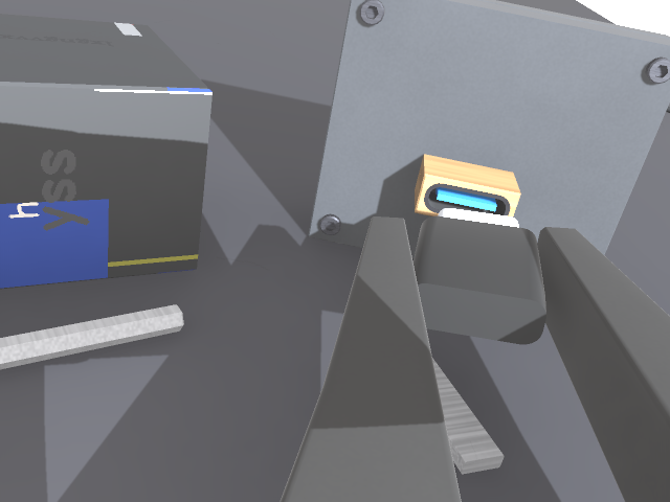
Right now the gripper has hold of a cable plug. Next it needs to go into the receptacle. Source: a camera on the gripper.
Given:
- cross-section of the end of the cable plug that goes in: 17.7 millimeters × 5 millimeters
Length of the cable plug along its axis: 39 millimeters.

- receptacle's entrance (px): (466, 204)
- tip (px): (477, 222)
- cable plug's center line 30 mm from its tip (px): (475, 287)
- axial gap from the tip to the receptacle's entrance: 9.9 mm
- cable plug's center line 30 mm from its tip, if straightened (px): (491, 291)
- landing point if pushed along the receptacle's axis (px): (474, 204)
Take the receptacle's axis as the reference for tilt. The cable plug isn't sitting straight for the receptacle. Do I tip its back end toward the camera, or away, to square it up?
Away
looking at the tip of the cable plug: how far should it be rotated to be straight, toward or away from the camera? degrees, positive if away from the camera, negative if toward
-2°
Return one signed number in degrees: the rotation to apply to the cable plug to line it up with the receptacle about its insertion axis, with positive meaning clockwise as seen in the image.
6
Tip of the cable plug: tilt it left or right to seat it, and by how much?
Left by 5°
